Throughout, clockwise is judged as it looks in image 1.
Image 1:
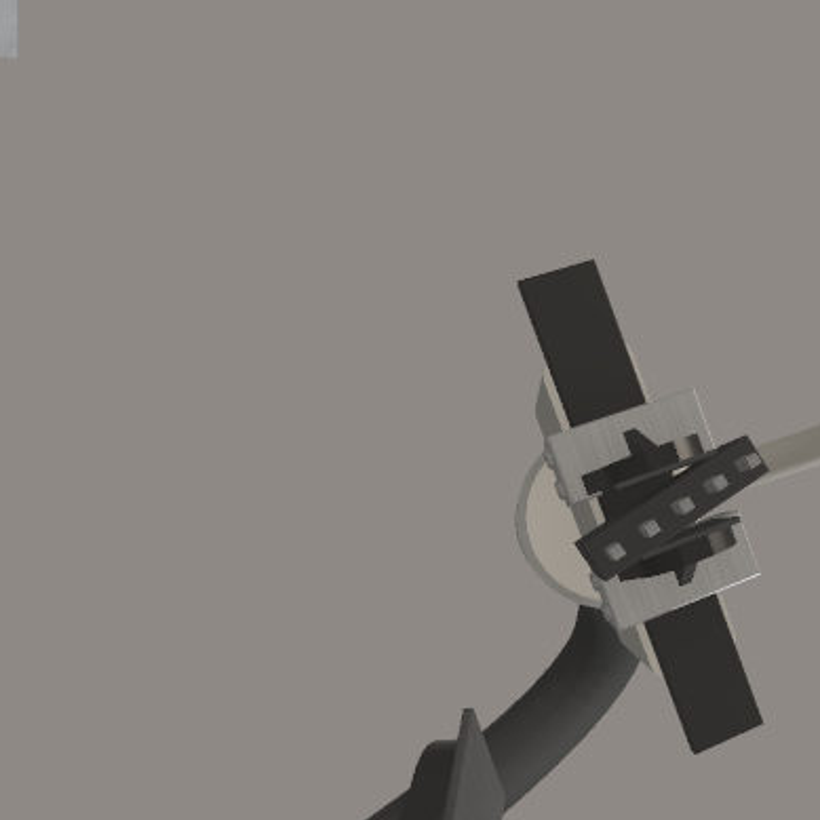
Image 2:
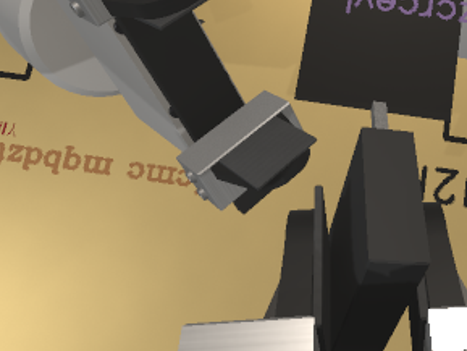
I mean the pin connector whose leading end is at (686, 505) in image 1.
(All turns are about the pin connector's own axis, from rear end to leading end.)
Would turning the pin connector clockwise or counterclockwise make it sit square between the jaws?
clockwise

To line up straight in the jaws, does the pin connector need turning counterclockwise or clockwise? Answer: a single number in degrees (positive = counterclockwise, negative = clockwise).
-13.2
